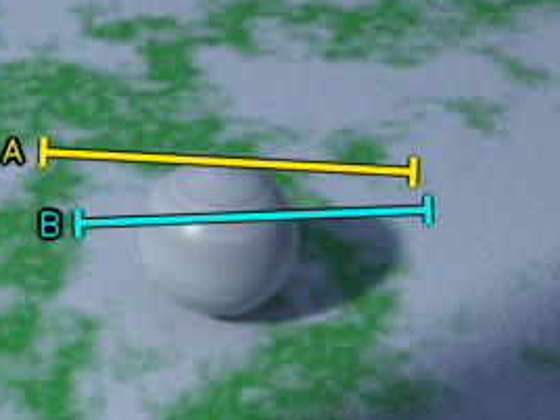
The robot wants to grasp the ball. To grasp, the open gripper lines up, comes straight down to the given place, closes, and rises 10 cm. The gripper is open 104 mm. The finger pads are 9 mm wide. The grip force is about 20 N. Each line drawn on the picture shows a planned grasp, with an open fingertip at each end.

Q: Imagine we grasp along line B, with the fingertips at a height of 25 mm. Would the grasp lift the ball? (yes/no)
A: yes
